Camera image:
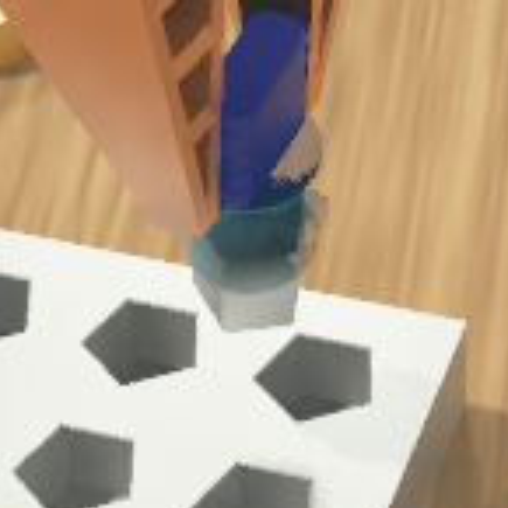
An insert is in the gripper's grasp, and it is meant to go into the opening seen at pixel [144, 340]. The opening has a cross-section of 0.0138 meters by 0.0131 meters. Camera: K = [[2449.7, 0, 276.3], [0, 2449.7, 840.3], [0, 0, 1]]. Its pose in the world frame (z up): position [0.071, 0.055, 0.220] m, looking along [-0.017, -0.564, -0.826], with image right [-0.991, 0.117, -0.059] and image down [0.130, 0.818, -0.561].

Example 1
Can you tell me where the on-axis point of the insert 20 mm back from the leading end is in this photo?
(251, 171)
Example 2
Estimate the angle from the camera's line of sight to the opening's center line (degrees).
46
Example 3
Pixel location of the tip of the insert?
(250, 292)
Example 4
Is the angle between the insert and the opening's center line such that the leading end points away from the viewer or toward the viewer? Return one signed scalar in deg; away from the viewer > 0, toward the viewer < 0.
10
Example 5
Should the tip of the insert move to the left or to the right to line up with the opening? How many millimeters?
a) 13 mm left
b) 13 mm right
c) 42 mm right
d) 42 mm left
a
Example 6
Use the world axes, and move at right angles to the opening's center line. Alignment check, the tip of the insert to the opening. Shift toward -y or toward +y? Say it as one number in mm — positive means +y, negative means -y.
-8
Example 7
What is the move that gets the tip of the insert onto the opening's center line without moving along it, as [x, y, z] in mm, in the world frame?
[12.4, -8.0, 0.0]
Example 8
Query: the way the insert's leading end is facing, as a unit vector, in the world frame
[0.05, -0.18, -0.98]
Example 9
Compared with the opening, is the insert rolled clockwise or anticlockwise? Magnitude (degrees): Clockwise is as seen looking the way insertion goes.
8 deg clockwise
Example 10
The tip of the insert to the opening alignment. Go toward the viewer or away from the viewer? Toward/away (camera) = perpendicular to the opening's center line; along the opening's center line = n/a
Away
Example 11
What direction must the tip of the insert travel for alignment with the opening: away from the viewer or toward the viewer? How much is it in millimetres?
8 mm away
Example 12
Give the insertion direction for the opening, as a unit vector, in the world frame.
[0.00, 0.00, -1.00]
